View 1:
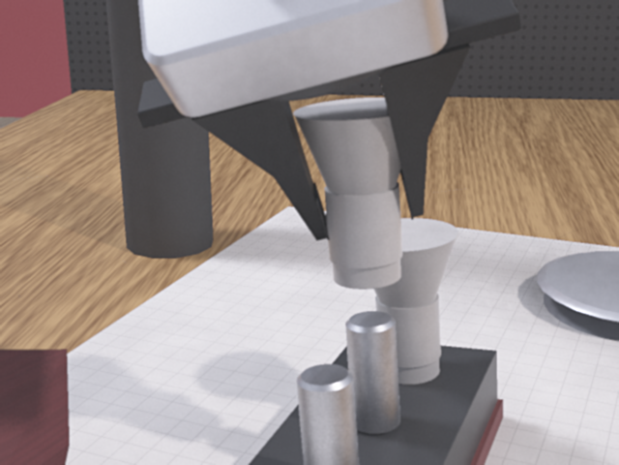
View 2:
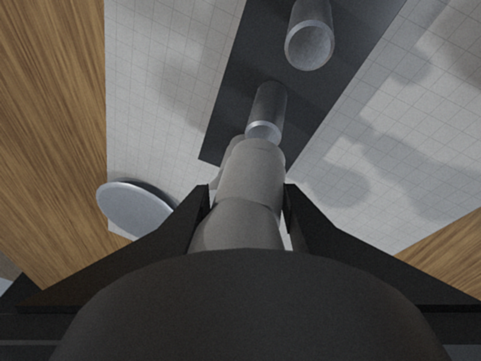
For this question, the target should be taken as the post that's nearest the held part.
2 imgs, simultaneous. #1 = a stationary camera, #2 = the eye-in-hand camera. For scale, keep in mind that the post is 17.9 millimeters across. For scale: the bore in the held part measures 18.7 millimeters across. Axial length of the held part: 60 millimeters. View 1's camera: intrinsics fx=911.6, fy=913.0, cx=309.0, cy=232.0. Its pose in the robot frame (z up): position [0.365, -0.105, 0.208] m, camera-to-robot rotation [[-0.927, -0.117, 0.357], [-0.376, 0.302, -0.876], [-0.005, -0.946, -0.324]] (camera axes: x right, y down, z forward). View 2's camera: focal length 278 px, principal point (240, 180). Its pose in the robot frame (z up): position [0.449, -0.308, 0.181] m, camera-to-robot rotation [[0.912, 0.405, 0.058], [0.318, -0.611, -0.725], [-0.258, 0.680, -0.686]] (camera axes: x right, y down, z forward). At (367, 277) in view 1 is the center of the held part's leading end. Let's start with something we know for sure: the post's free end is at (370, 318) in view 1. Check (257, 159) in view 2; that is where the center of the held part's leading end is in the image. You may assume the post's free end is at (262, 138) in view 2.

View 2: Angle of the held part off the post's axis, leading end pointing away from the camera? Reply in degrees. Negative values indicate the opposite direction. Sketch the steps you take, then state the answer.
Leading end at (257, 159)
30 mm back along its center line: (245, 213)
If it were straight, that would be at (246, 213)
The difference has a component of 0.2 px away from the camera
At about 1.63 px/mm, that's 0.2 / 1.63 = 0.1 mm
Its back end leans asin(0.1 / 30) = 0° that way
Answer: 0

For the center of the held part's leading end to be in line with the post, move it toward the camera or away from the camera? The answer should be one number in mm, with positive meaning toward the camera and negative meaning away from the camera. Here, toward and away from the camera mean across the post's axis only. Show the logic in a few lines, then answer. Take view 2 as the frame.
View 2: leading end at (257, 159), post at (262, 138)
View 1: leading end at (367, 277), post at (370, 318)
Let g be the gap along the axis, d the offset away from view 2's camera, and s the offset to the right in view 2
s ≈ 0.1 mm
In view 2 it looks 9.5 mm out along the axis: 0.61 g + 0.79 d = 9.5
In view 1 it looks 14.5 mm out along the axis: 0.92 g + 0.38 d + 0.05 s = 14.5
Solving: g = 15.8 mm, d = -0.2 mm
Answer: -0.2
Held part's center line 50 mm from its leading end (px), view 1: (358, 137)
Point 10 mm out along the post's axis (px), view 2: (259, 151)
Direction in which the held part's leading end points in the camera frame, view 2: [0.19, -0.71, 0.68]
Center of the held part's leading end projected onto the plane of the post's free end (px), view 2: (262, 137)
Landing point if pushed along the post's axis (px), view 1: (369, 319)
